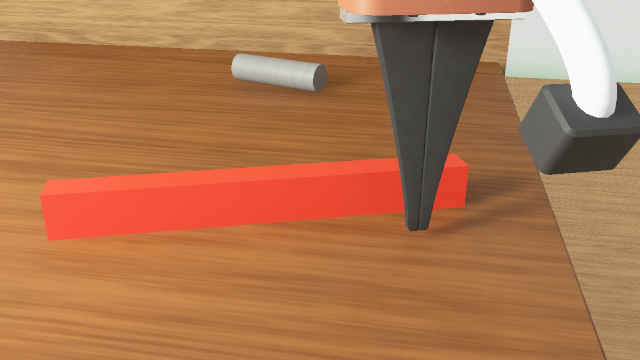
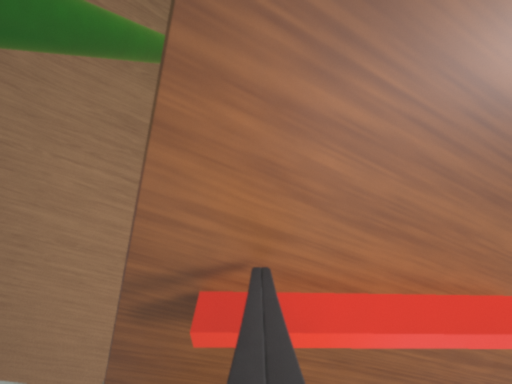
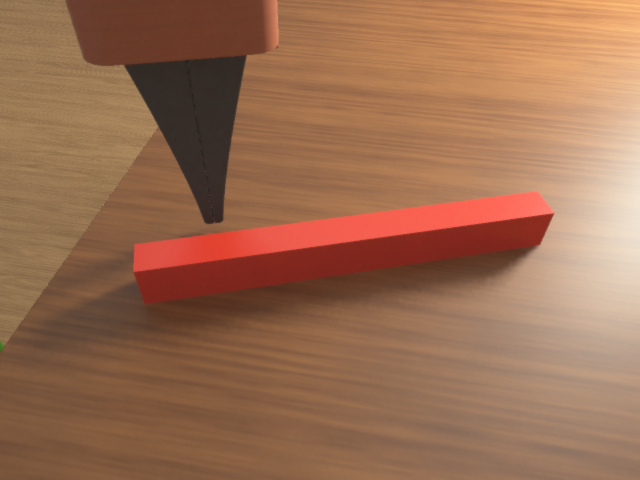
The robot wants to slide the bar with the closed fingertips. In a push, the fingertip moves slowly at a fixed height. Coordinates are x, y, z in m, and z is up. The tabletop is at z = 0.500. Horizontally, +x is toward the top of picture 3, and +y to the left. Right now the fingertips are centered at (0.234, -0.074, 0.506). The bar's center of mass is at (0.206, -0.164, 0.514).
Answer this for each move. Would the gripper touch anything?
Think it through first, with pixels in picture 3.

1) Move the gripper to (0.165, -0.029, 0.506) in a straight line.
Path of the gripper's tip: (214, 221) to (119, 301)
Height above the table: 0.006 m to 0.006 m
After 0.048 m, a finger hits the bar at (140, 244).
Answer: Yes
